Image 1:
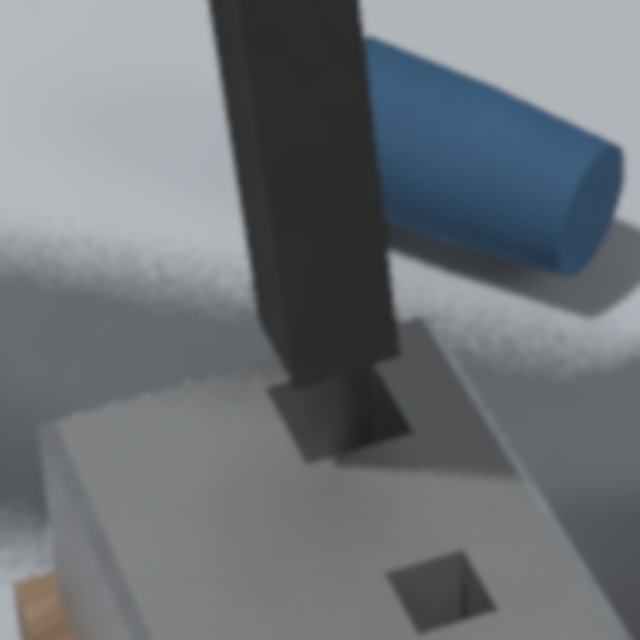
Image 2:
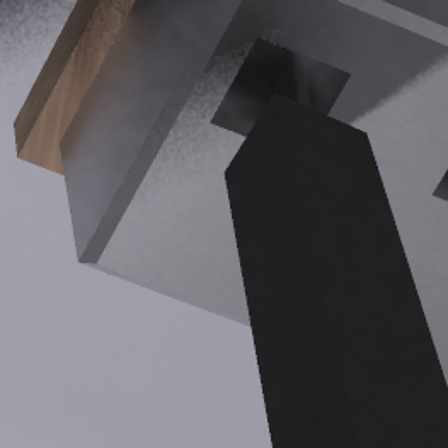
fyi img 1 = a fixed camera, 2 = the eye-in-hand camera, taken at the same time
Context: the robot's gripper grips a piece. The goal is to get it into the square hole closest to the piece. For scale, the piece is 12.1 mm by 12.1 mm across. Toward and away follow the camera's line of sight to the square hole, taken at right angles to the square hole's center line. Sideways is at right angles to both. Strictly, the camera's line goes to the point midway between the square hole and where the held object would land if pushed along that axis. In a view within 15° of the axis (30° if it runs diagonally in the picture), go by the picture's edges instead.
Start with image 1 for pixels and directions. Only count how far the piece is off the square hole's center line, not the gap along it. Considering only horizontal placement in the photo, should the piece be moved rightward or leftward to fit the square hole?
It should be moved rightward.
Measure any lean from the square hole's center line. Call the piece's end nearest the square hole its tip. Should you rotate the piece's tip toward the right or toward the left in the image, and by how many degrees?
Toward the left, 4.7°
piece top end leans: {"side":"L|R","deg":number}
{"side":"L","deg":4.7}
